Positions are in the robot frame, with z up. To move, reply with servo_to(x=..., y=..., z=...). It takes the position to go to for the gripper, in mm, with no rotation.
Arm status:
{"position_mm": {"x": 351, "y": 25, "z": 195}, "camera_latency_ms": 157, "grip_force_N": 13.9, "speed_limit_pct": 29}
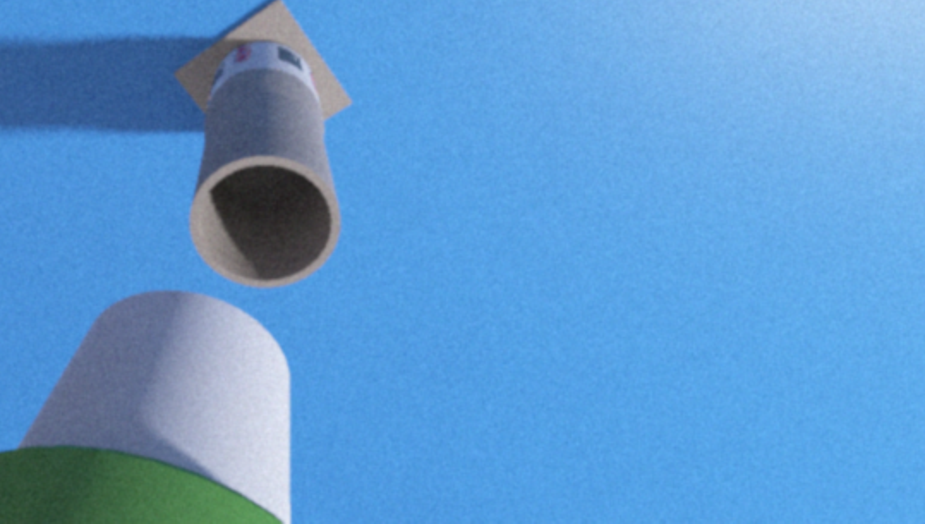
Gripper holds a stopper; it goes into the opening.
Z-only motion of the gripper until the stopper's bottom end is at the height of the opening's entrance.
servo_to(x=351, y=25, z=131)
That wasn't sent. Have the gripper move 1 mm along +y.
servo_to(x=351, y=26, z=195)
